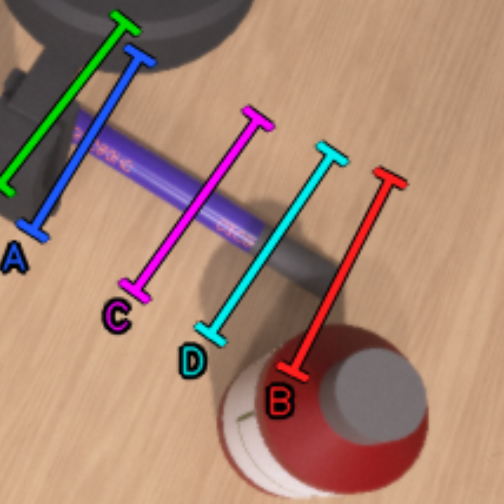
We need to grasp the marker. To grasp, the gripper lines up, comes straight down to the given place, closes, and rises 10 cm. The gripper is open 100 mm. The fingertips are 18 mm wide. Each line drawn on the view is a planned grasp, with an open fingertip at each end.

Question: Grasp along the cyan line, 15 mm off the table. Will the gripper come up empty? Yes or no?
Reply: Yes
